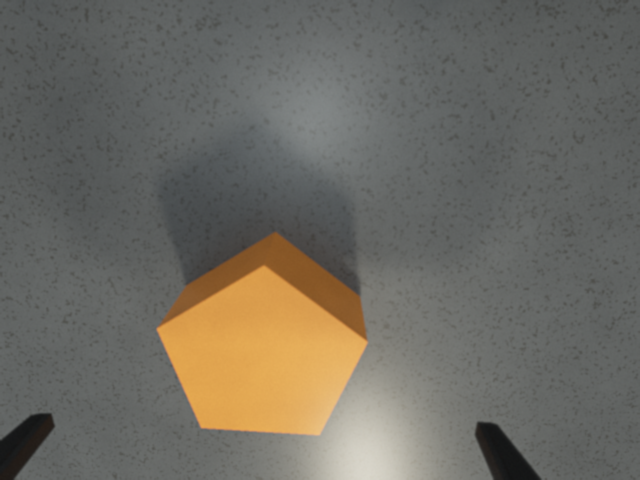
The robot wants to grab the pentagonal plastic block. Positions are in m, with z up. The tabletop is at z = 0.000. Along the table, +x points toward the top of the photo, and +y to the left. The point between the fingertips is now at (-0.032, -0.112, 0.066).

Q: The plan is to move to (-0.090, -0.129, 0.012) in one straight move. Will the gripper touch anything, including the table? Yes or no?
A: No

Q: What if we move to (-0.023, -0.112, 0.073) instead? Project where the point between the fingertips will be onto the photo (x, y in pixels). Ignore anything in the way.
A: (258, 415)

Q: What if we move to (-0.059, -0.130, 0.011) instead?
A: (332, 372)

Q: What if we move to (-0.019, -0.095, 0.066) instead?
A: (190, 378)

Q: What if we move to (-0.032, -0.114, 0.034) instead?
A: (285, 346)

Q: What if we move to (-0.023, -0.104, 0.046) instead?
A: (243, 345)

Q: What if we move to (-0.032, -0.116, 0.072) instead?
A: (277, 443)

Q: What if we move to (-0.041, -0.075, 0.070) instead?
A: (113, 462)

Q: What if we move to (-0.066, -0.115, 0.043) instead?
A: (286, 451)
